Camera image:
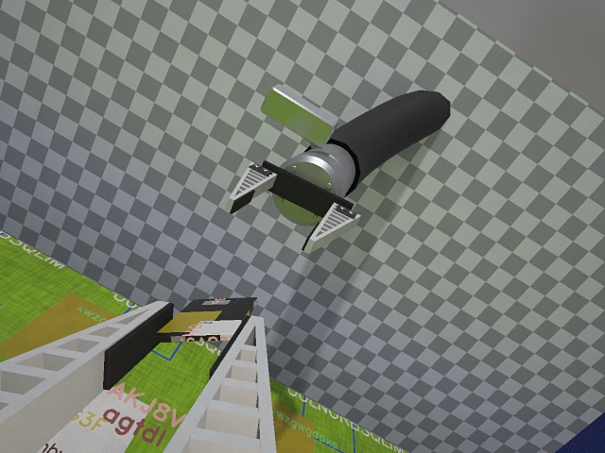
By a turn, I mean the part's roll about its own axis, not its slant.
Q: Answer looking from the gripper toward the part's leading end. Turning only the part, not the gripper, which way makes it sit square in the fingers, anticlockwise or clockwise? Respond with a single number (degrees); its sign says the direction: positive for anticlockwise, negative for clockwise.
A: -11.0

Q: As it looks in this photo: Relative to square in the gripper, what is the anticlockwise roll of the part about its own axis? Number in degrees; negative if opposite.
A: 11.0

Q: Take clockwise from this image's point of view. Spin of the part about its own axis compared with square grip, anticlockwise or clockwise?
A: anticlockwise

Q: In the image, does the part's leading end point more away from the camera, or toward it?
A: away
